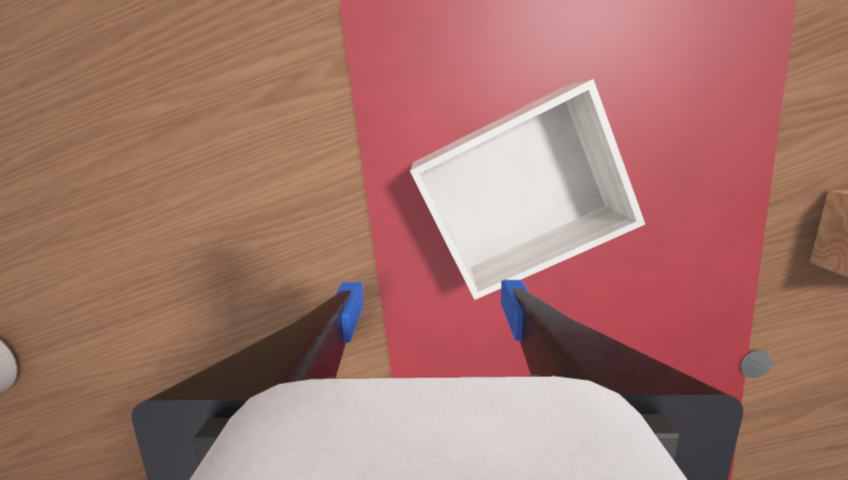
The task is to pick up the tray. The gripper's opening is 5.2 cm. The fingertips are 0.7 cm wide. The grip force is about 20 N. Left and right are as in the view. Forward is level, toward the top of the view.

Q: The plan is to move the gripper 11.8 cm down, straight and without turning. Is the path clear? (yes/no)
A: yes

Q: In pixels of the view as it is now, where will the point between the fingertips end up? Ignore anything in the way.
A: [430, 220]
